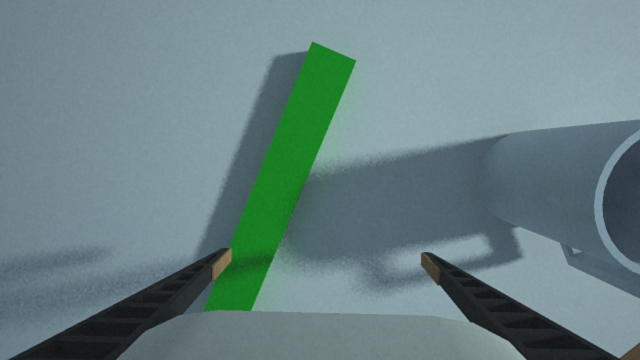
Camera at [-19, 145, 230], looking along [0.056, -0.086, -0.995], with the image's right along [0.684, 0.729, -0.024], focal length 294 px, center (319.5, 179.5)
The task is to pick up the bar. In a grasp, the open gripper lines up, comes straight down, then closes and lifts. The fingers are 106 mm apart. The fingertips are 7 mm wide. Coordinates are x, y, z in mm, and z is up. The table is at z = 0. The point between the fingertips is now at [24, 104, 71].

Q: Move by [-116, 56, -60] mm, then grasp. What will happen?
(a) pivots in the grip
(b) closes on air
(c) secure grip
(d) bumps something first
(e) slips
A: d

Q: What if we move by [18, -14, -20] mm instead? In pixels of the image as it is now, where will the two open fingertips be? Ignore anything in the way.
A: [245, 278] and [412, 282]
